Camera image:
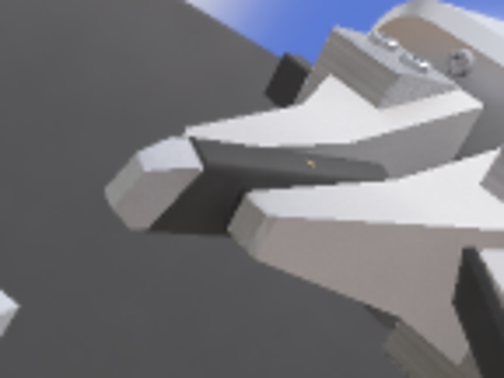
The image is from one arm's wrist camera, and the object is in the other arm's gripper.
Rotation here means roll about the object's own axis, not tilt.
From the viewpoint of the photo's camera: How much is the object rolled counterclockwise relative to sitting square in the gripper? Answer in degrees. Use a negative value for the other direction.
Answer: -19

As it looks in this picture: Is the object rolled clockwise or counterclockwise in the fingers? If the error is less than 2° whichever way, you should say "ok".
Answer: clockwise
